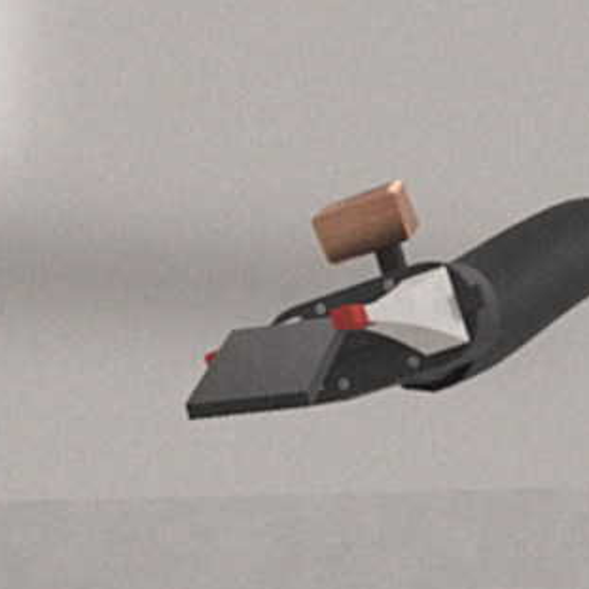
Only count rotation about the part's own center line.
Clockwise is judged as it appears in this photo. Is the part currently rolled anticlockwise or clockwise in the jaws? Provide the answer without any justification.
clockwise
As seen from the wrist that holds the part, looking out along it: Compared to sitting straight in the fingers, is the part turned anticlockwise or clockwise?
anticlockwise
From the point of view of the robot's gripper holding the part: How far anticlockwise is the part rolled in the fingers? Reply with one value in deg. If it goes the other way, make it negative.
+11.9
